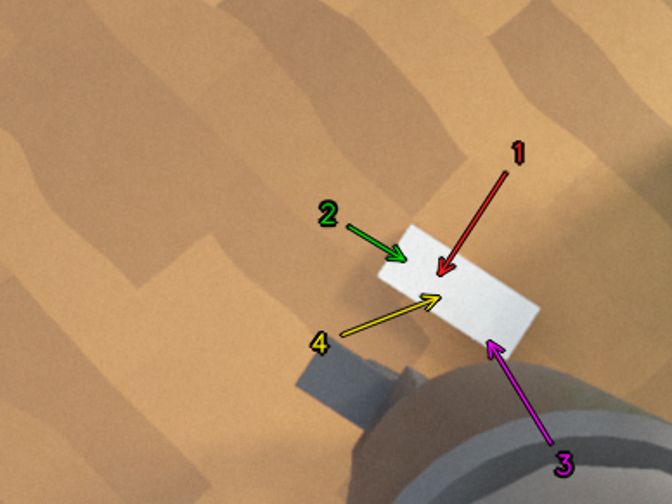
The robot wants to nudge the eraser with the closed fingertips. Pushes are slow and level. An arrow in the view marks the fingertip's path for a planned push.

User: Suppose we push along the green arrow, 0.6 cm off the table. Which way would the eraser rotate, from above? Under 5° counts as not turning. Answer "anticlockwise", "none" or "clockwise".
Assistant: none
